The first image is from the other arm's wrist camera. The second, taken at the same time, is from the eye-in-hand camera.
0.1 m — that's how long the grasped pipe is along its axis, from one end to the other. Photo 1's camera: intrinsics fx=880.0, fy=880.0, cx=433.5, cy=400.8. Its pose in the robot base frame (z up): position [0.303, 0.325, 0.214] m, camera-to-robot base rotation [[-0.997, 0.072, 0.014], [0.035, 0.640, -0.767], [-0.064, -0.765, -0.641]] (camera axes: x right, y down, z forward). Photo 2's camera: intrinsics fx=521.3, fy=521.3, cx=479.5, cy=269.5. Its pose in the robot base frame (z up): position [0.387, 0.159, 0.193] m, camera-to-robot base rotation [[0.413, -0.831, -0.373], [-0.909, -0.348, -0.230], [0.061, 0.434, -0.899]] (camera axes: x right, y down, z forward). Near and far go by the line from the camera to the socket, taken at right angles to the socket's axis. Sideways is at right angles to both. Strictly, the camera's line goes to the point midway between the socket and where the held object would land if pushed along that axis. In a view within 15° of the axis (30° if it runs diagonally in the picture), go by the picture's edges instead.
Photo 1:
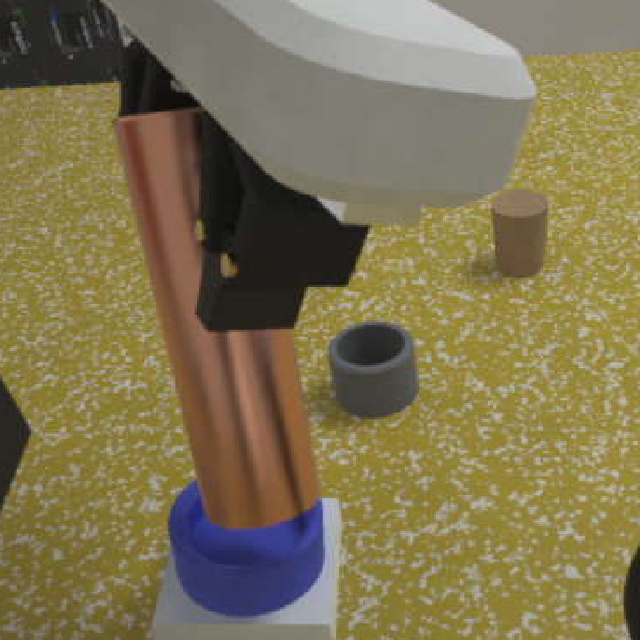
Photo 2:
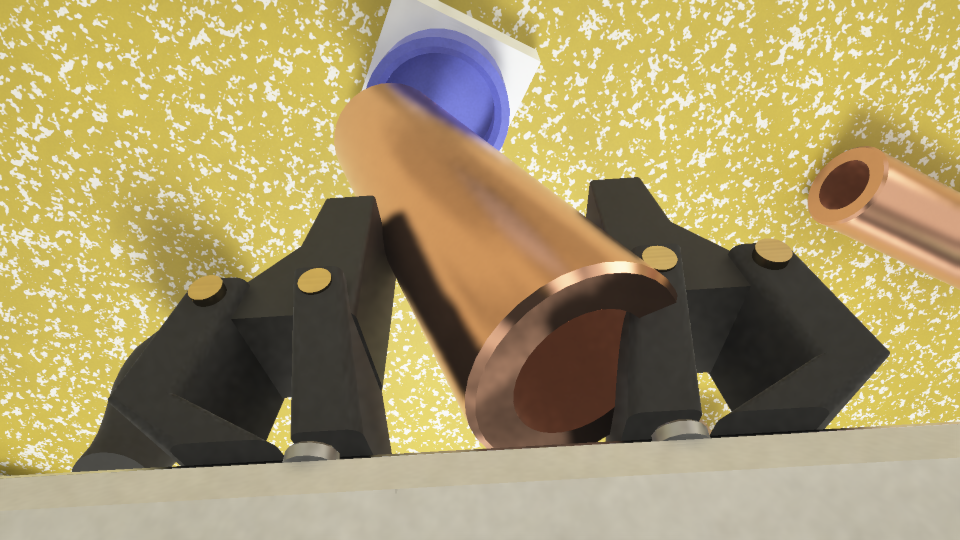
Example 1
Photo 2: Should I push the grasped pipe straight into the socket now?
No. Tilt the grasped pipe's rear end 20° left and 8° away from the camera, pivoting on its tip. Shift the grasped pipe 10.1 mm right and 6.4 mm toward the camera. Then push it straight in.
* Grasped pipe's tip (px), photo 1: (263, 500)
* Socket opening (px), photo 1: (246, 514)
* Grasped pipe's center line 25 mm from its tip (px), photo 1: (245, 413)
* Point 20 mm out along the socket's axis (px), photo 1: (239, 464)
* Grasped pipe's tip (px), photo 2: (391, 141)
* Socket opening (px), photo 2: (437, 116)
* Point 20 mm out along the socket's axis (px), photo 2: (432, 136)
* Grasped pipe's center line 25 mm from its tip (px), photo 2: (416, 171)
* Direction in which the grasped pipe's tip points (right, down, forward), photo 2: [-0.37, -0.49, 0.79]
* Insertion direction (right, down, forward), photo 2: [-0.01, -0.52, 0.85]
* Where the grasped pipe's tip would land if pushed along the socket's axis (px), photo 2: (398, 124)
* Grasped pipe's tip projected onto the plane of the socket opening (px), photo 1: (267, 540)

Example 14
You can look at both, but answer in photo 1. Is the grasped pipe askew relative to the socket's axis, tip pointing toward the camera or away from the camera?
Toward
